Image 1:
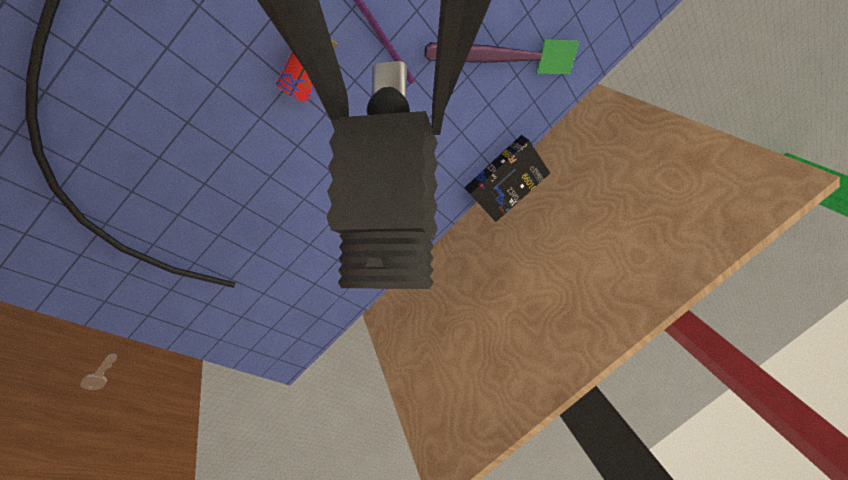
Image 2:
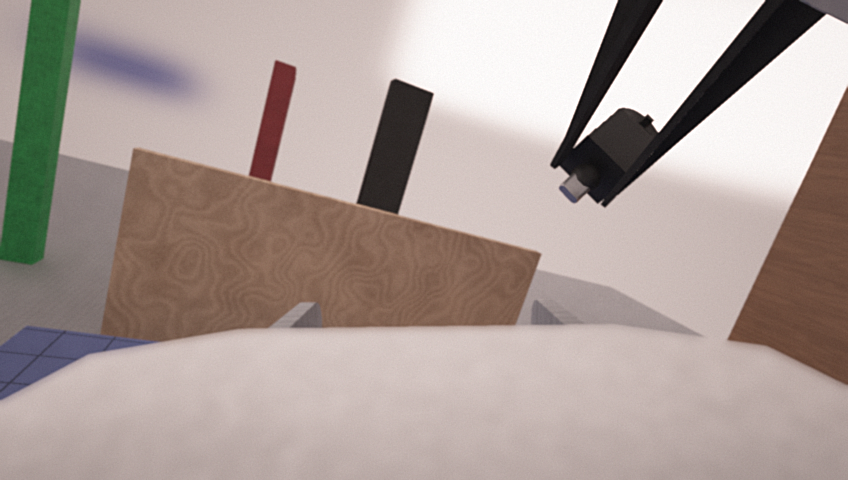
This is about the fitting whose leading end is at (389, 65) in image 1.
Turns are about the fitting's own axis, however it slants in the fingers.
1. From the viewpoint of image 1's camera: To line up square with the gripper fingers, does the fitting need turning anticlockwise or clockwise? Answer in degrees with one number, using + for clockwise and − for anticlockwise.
11
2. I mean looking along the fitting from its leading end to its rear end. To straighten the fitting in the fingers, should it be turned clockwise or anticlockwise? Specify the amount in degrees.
11° anticlockwise
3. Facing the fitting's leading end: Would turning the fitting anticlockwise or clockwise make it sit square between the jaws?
anticlockwise
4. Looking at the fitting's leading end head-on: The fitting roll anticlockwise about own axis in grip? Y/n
no
